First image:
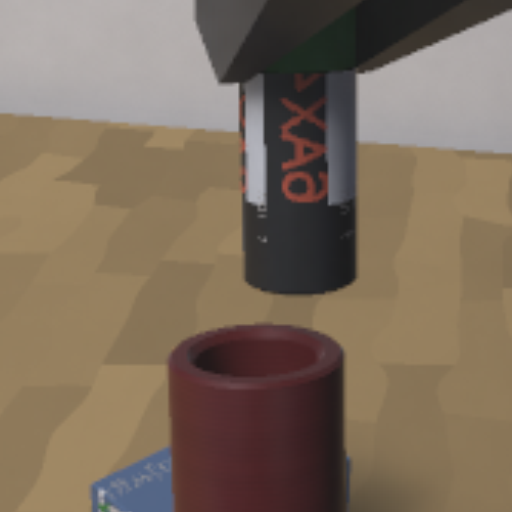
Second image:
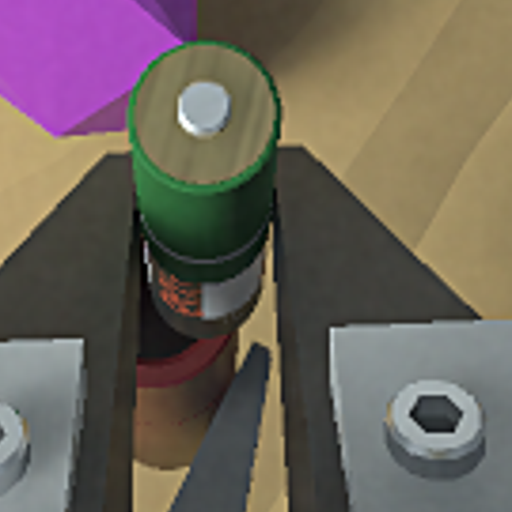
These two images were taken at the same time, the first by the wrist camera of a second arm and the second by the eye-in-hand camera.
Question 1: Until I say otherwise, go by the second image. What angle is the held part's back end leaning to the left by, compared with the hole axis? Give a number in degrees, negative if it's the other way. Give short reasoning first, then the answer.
Tip at [206, 277]
30 mm back along its center line: [205, 176]
If it were straight, that would be at [205, 176]
The difference has a component of 0.0 px to the right
At about 13.27 px/mm, that's 0.0 / 13.27 = 0.0 mm
Its back end leans asin(0.0 / 30) = 0° that way
Final answer: 0
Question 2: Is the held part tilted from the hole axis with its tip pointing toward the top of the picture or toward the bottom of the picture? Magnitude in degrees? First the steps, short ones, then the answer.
Tip at [206, 277]
30 mm back along its center line: [205, 176]
If it were straight, that would be at [205, 176]
The difference has a component of 0.0 px toward the top of the picture
At about 13.56 px/mm, that's 0.0 / 13.56 = 0.0 mm
Its back end leans asin(0.0 / 30) = 0° that way
Final answer: 0°
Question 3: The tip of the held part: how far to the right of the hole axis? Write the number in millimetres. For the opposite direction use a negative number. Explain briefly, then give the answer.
Tip at [206, 277], hole at [157, 293]
Gap along the axis ≈ 5.9 mm
Pushed straight in, it lands at [207, 293]
Its miss has a component of 50.0 px to the right
Scale that way ≈ 10.49 px/mm
Offset = 50.0 / 10.49 = 4.8 mm
Final answer: 4.8
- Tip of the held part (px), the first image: [300, 280]
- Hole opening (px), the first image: [256, 351]
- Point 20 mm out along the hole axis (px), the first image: [251, 134]
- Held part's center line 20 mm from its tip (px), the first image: [297, 63]
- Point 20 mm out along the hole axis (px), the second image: [149, 235]
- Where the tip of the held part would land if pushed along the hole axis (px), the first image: [301, 341]
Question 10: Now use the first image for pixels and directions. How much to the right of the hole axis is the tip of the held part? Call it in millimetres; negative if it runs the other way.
4.2
